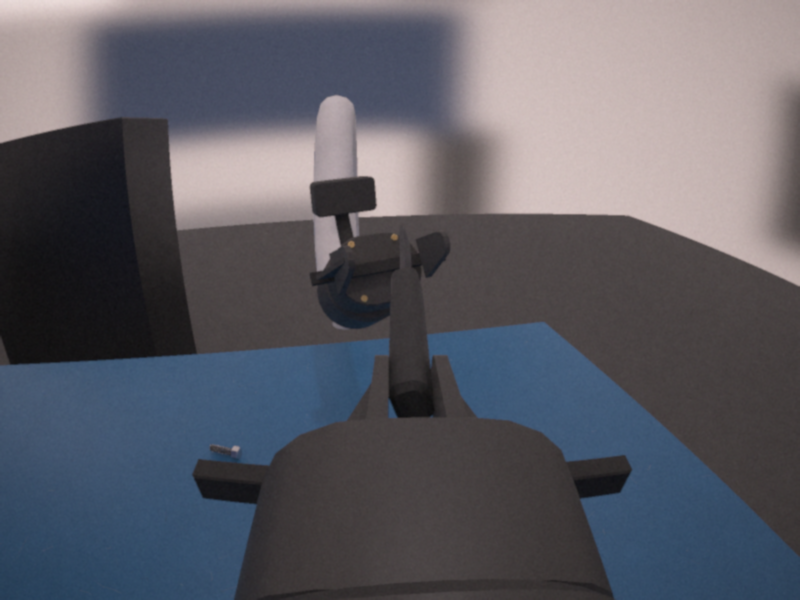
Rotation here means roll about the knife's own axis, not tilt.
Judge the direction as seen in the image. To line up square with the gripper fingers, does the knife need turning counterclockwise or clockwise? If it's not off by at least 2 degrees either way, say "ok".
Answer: Clockwise
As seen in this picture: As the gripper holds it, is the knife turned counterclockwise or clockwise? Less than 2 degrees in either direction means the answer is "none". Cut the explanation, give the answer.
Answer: Counterclockwise
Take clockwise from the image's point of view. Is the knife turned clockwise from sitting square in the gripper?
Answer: No
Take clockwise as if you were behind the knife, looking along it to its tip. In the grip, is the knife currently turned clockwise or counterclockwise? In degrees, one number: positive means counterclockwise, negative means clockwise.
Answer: 18
